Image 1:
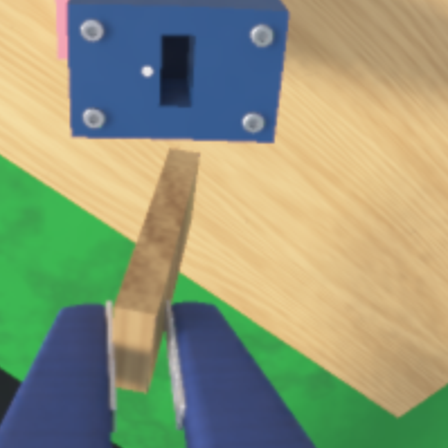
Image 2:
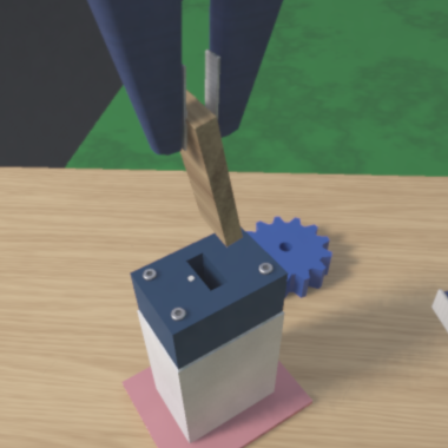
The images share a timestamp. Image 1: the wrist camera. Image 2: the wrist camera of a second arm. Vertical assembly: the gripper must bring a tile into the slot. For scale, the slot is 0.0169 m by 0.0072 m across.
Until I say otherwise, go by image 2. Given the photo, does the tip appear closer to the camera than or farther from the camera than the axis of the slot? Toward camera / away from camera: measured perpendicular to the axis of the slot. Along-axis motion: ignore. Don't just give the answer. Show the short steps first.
Image 2: tip at [221, 226], slot at [206, 271]
Image 1: tip at [181, 185], slot at [177, 71]
Let g be the gap along the axis, d the offset away from image 2's camera, and s the offset to the right in image 2
s ≈ 5.4 mm
In image 2 it looks 12.9 mm out along the axis: 0.65 g + 0.76 d - 0.02 s = 12.9
In image 1 it looks 20.9 mm out along the axis: 0.36 g - 0.71 d + 0.6 s = 20.9
Solving: g = 30.8 mm, d = -9.2 mm
Answer: closer

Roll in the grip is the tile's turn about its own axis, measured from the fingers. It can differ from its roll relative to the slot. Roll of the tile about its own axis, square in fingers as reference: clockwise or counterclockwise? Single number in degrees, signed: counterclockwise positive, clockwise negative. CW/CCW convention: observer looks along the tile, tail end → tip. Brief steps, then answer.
Across its tip, its midline runs from [213, 231] to [229, 222]
Square in the fingers, that would run from [213, 231] to [228, 221]
So it's rolled about 2° clockwise
Answer: -2

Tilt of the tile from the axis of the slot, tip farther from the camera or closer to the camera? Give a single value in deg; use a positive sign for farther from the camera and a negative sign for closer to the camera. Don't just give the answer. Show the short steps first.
If it were straight, the tile would be seen about 46° from end-on
It's seen about 40° from end-on
Its tail end leans 46 - 40 = 6° closer to the camera, so its tip points farther from the camera
Answer: 6

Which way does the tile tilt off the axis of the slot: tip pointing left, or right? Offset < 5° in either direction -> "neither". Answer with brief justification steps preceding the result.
Tip at [221, 226]
30 mm back along its center line: [200, 150]
If it were straight, that would be at [219, 140]
The difference has a component of 19.0 px left
At about 4.04 px/mm, that's 19.0 / 4.04 = 4.7 mm
Its tail end leans asin(4.7 / 30) = 9° that way, so its tip points right
Answer: right
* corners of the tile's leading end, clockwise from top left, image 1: [169, 147], [200, 152], [191, 222], [162, 217]
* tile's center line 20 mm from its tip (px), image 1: [162, 250]
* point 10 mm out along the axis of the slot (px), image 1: [179, 89]
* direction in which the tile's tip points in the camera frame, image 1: [0.24, -0.59, 0.77]
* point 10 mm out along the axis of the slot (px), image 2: [205, 252]
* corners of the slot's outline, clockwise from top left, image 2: [185, 260], [202, 252], [228, 282], [210, 291]
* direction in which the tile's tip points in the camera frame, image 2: [0.23, 0.57, 0.79]
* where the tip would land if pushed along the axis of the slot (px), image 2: [222, 290]
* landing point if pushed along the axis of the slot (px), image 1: [174, 115]

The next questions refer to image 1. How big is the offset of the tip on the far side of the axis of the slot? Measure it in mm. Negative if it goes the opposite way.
10.5

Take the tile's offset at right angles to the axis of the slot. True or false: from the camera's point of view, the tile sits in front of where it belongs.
False

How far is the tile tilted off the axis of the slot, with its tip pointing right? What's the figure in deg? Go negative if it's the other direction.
11
